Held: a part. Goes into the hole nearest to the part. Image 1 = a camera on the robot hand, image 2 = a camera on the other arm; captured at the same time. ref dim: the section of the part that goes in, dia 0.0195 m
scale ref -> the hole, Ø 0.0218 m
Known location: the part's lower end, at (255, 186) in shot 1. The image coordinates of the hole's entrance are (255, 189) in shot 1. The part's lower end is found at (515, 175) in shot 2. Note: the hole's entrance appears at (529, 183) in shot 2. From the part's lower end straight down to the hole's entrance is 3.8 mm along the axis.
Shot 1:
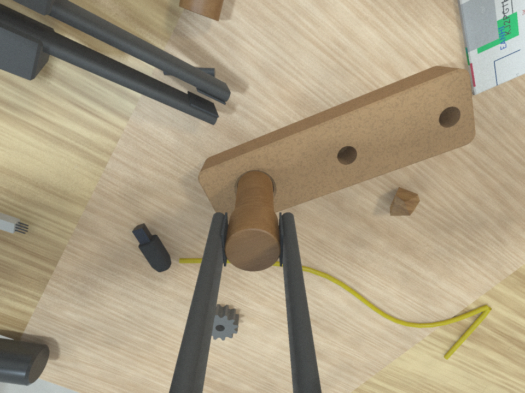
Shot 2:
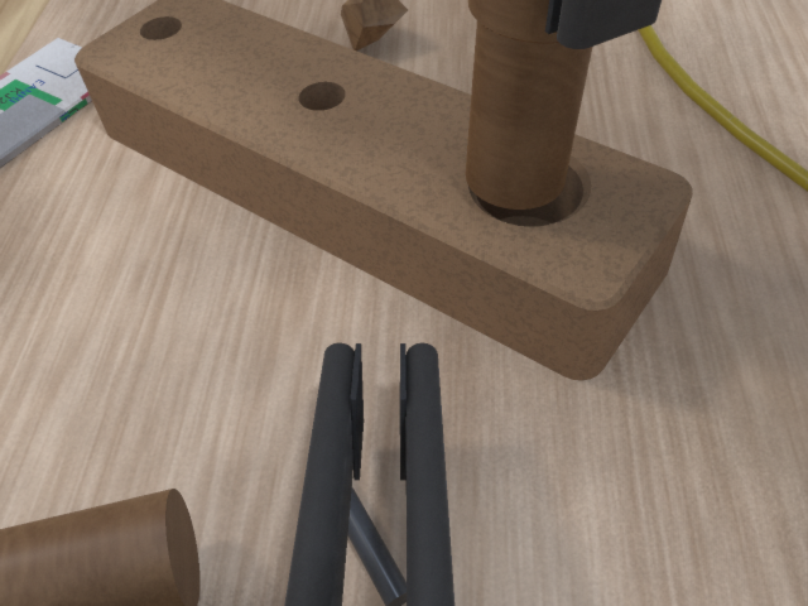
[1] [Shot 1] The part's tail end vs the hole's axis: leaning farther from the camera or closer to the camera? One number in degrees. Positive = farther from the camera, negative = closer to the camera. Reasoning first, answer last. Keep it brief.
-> If it were straight, the part would be seen about 25° from end-on
It's seen about 29° from end-on
Its tail end leans 29 - 25 = 4° farther from the camera, so its tip points closer to the camera
Answer: 4

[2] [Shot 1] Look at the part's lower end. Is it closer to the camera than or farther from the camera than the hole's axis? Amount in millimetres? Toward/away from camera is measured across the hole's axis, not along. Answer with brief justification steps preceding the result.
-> Shot 1: tip at (255, 186), hole at (255, 189)
Shot 2: tip at (515, 175), hole at (529, 183)
Let g be the gap along the axis, d the offset away from shot 1's camera, and s the offset to the right in shot 1
s ≈ -0.1 mm
In shot 1 it looks -1.7 mm out along the axis: 0.43 g + 0.9 d = -1.7
In shot 2 it looks 1.2 mm out along the axis: 0.74 g + 0.41 d + 0.53 s = 1.2
Solving: g = 3.7 mm, d = -3.7 mm
Answer: 3.7 mm closer

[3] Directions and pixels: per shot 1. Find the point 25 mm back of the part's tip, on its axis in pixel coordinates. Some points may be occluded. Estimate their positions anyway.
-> (254, 210)

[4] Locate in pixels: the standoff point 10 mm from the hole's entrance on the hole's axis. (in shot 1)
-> (254, 197)

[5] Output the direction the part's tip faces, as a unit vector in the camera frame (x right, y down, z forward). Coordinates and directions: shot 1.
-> [0.00, -0.51, 0.86]

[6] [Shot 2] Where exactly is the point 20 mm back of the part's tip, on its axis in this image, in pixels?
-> (527, 88)

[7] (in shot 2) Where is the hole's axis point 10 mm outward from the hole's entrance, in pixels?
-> (532, 144)

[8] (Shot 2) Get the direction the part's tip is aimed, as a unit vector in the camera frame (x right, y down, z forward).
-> [0.00, 0.65, 0.76]

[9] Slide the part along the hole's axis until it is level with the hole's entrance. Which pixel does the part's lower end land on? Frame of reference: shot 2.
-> (514, 190)

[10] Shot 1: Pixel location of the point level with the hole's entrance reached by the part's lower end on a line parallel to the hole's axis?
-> (255, 183)

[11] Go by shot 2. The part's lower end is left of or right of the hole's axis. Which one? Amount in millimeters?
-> 2.9 mm left

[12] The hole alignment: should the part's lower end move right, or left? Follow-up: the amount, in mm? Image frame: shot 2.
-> 2.9 mm right
